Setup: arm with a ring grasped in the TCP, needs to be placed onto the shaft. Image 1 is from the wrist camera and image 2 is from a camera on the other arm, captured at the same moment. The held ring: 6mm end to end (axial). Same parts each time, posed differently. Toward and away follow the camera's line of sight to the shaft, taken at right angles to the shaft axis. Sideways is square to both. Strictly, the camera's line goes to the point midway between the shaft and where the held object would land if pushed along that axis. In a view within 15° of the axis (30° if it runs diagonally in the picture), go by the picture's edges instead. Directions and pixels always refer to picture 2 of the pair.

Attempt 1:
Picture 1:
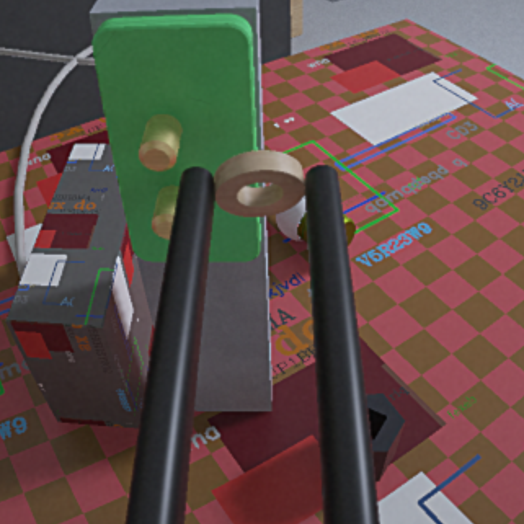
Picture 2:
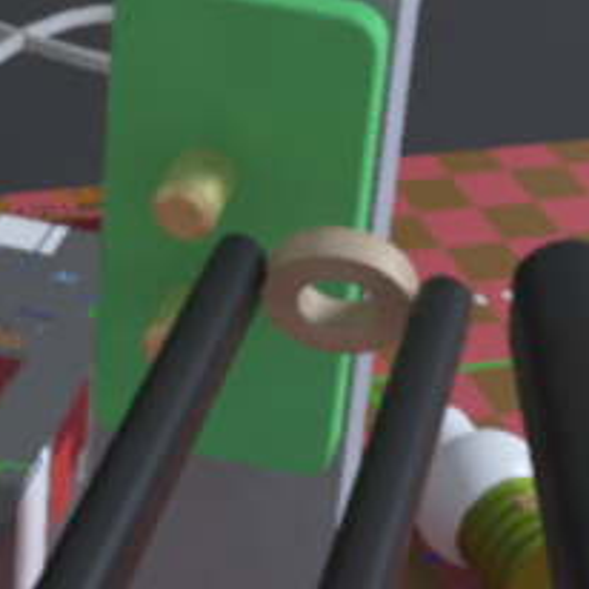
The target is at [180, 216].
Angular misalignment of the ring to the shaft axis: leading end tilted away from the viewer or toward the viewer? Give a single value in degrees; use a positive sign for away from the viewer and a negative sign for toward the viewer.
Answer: -16

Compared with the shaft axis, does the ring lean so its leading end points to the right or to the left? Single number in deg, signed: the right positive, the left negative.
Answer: -11
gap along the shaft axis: 5.5 mm

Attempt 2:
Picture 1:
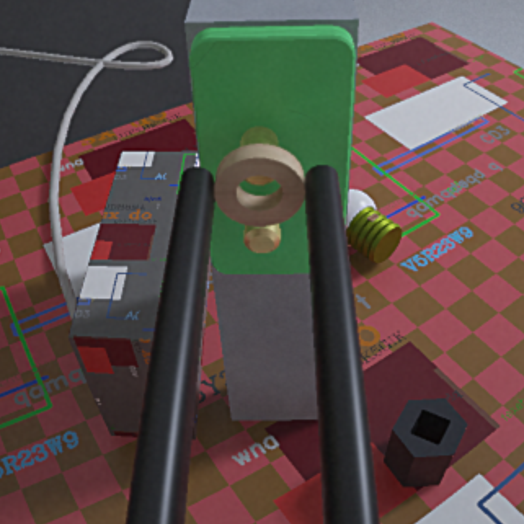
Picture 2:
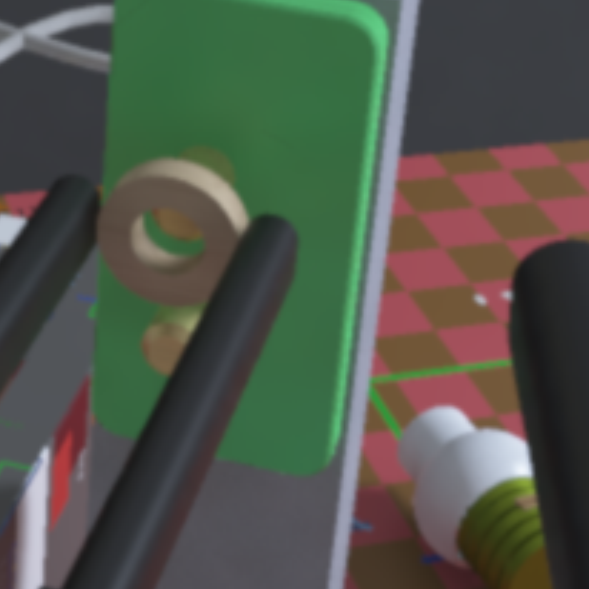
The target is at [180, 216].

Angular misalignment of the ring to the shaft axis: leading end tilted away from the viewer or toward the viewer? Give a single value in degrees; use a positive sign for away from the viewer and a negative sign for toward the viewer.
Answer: 0

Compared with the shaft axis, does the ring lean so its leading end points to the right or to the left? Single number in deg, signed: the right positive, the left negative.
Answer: 0
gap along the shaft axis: 2.0 mm

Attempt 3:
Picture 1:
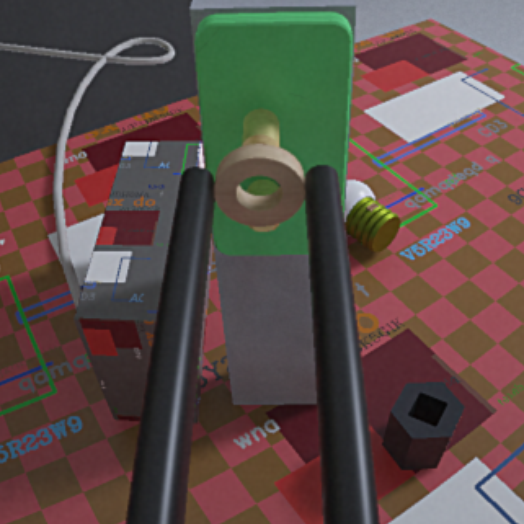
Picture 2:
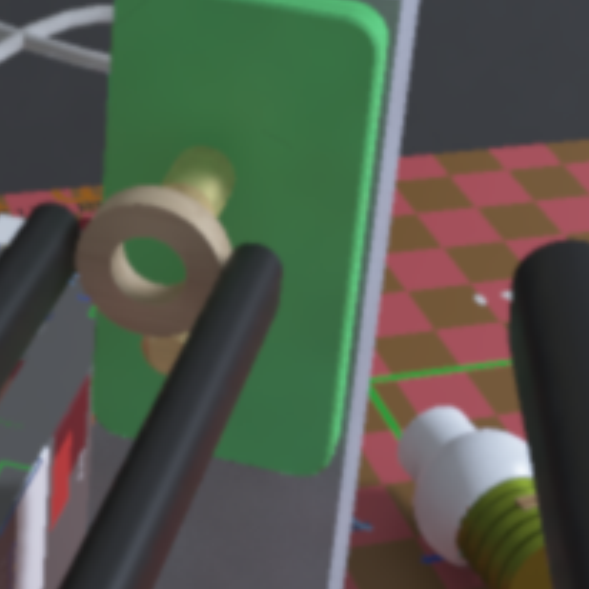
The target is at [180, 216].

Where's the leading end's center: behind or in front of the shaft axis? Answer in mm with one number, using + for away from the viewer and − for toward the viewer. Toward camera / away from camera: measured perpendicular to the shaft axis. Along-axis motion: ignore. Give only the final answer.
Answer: 0.0

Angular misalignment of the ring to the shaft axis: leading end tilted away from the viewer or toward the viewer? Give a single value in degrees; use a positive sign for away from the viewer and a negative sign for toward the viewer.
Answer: 0

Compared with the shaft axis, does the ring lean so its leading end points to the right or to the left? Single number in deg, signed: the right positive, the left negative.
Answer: 0
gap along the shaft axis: 10.6 mm

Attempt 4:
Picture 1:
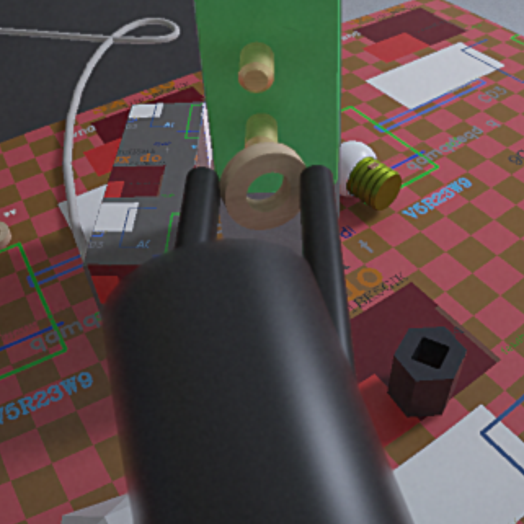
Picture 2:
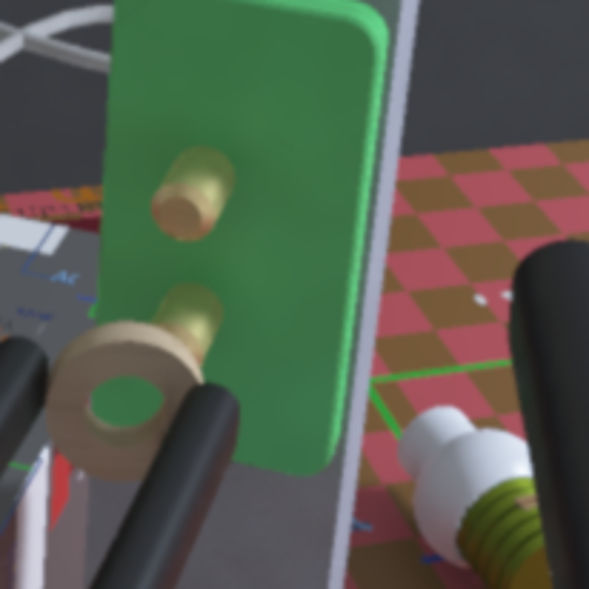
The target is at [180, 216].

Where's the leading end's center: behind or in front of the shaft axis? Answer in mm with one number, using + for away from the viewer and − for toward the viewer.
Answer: 9.8

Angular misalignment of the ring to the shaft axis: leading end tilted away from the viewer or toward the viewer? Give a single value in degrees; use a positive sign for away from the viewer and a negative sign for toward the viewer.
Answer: 13

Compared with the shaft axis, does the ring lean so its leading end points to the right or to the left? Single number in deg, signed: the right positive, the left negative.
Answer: -15
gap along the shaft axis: 30.1 mm

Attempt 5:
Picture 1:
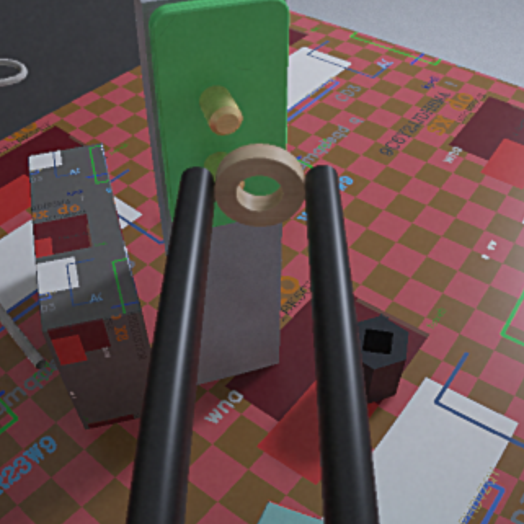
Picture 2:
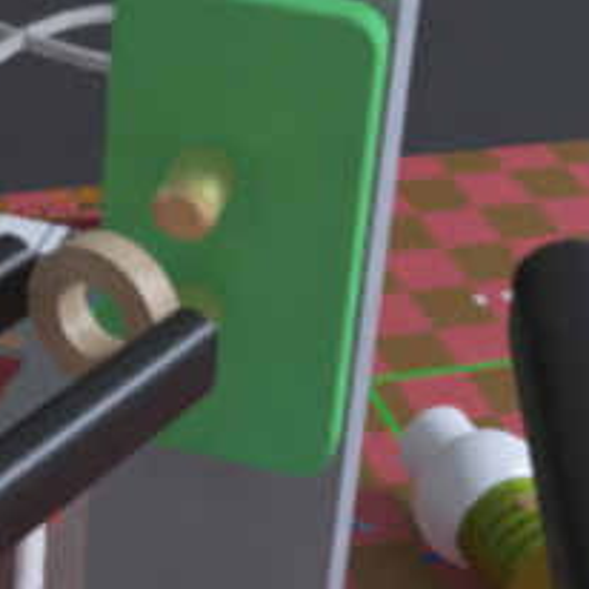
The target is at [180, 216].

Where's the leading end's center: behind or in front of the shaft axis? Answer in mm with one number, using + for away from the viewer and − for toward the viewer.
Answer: -2.7

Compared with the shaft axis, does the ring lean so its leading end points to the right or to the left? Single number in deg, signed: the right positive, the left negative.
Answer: 18
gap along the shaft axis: 30.3 mm

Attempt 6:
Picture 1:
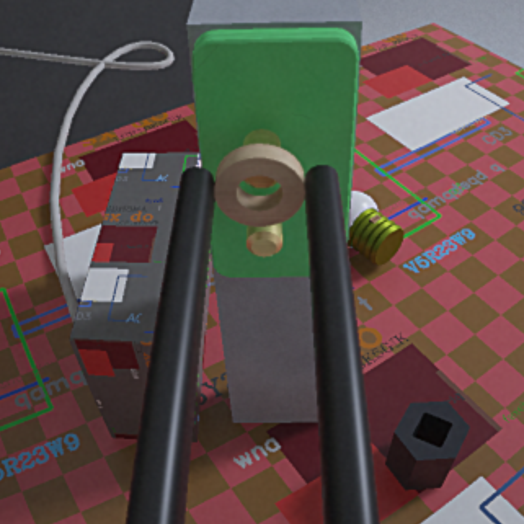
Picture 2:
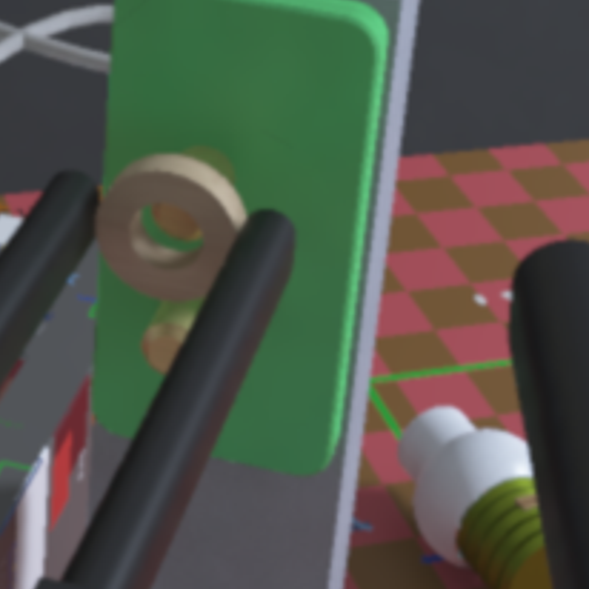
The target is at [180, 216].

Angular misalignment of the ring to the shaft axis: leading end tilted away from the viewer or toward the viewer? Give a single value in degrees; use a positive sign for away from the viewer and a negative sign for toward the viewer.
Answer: 0

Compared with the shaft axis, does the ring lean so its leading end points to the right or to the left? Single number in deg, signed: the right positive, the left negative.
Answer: 0
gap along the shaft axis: 0.7 mm
